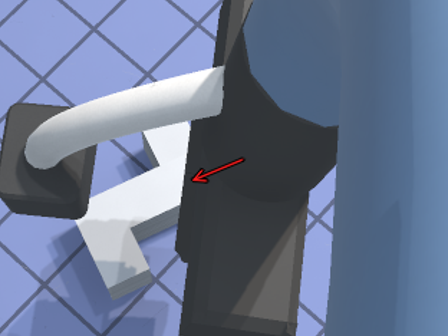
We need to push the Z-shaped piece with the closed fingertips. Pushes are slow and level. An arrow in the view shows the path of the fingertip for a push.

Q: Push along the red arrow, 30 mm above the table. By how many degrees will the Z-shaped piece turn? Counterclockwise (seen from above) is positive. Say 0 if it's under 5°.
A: 0
